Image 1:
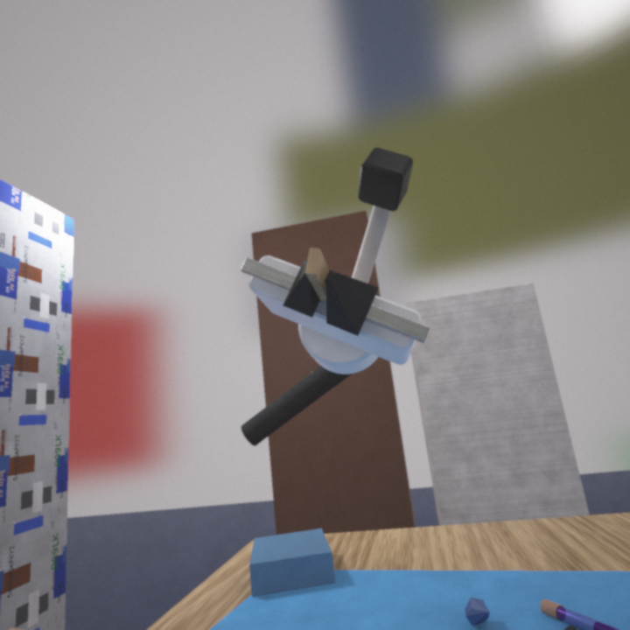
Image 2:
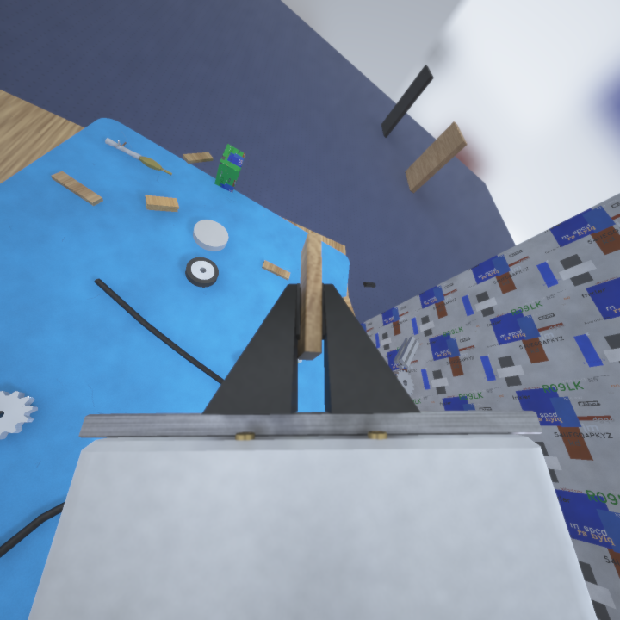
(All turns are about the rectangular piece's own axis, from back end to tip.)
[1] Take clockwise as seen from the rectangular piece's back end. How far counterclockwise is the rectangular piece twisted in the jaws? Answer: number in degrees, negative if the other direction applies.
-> -14

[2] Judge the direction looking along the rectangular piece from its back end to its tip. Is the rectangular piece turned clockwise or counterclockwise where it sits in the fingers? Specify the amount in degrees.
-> 14° clockwise

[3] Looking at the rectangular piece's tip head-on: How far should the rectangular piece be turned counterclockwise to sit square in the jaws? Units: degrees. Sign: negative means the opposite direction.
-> -14
